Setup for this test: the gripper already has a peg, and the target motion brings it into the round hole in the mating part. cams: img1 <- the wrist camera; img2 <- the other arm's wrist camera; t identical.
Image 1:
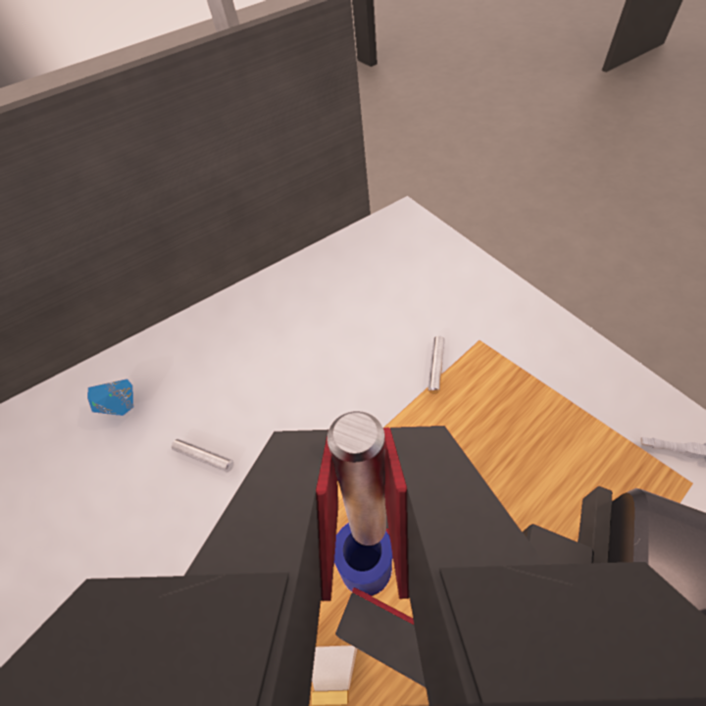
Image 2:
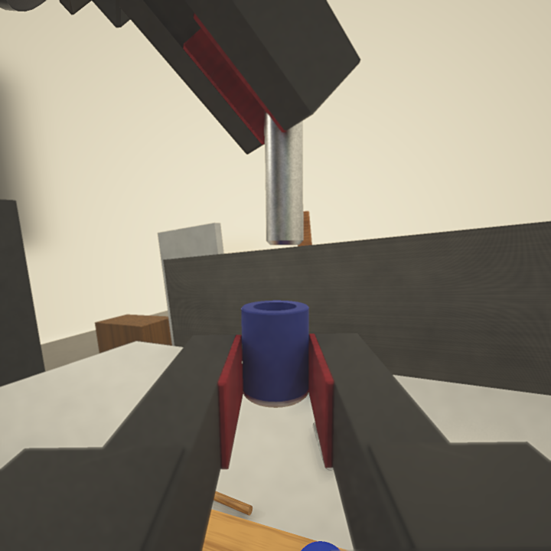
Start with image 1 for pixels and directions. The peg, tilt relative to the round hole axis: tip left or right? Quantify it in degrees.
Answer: 0°

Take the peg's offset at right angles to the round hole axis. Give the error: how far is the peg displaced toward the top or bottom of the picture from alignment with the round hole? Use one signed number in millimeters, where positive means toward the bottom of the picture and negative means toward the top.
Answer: -2 mm

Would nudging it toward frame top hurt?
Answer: Yes
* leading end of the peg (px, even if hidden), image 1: (368, 527)
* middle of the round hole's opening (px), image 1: (362, 549)
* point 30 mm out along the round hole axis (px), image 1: (357, 525)
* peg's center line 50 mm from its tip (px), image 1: (359, 463)
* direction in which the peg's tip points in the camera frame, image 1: [0.07, 0.63, 0.77]
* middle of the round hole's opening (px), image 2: (274, 306)
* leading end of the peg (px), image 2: (284, 245)
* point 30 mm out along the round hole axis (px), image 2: (273, 213)
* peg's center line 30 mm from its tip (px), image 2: (283, 146)
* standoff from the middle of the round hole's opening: 20 mm
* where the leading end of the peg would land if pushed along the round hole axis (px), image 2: (285, 307)
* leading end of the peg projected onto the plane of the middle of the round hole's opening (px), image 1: (370, 543)
